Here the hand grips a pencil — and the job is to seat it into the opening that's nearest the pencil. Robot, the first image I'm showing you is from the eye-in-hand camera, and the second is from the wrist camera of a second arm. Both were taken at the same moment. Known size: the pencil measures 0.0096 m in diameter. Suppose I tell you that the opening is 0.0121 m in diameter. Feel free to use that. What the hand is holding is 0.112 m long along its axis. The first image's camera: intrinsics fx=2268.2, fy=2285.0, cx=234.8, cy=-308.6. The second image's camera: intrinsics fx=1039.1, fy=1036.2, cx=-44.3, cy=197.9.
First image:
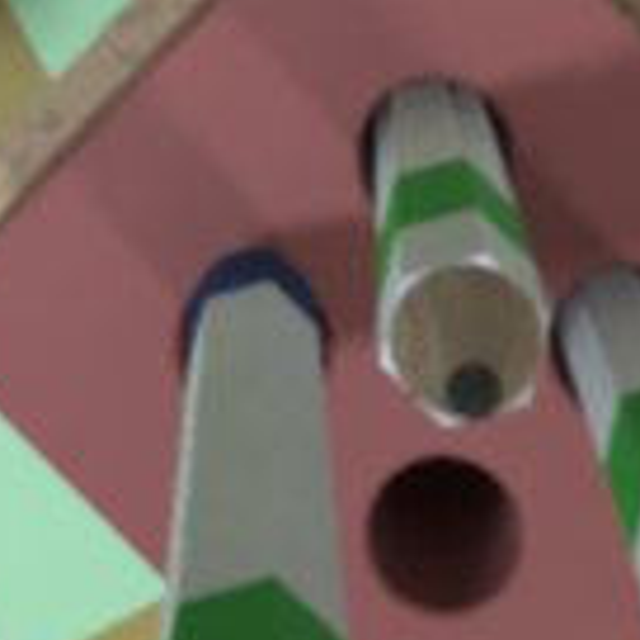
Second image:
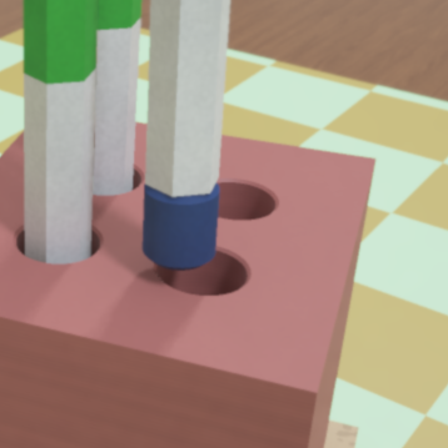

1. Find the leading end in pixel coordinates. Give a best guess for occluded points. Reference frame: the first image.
(254, 308)
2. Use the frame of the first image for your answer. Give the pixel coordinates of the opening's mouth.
(253, 346)
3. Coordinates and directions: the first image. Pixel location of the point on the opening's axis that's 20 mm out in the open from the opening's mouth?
(238, 421)
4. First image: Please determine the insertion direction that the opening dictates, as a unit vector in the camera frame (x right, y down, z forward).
[0.06, 0.02, 1.00]
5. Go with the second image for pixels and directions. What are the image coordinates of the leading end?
(178, 256)
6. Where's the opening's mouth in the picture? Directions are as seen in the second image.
(201, 268)
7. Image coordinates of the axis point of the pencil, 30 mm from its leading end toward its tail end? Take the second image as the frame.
(188, 41)
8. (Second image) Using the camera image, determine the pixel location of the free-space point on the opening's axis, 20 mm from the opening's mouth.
(214, 136)
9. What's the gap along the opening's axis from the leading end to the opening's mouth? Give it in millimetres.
3 mm
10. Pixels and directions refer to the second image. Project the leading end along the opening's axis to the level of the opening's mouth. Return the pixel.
(176, 273)
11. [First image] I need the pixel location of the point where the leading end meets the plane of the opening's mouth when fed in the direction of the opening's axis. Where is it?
(255, 299)
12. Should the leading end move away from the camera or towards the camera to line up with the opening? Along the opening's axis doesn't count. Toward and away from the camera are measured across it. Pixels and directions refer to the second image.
Away
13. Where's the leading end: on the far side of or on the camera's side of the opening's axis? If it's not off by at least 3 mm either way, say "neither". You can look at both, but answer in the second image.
neither
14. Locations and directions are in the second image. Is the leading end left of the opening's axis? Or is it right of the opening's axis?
Left
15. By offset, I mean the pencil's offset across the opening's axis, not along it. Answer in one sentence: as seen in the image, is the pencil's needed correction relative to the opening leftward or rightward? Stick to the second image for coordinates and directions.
Its needed correction is rightward.
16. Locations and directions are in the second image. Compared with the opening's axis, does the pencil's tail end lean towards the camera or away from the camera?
Away
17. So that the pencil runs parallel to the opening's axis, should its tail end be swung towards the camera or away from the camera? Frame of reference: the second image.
Towards
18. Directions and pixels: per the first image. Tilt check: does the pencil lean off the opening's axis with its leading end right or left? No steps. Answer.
Left
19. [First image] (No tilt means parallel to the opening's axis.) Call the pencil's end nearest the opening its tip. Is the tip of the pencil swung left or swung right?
It's swung left.
